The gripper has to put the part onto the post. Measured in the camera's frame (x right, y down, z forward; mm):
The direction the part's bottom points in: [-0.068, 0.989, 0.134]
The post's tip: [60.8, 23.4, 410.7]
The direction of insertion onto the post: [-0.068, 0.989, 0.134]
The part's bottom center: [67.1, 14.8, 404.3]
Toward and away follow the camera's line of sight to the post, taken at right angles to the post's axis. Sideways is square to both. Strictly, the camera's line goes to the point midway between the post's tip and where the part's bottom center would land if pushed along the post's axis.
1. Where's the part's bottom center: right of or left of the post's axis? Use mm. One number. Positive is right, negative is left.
+6.5
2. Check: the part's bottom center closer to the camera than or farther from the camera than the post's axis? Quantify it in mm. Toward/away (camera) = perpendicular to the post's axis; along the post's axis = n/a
4.2 mm closer
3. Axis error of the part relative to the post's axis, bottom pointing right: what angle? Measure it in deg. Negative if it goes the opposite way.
0
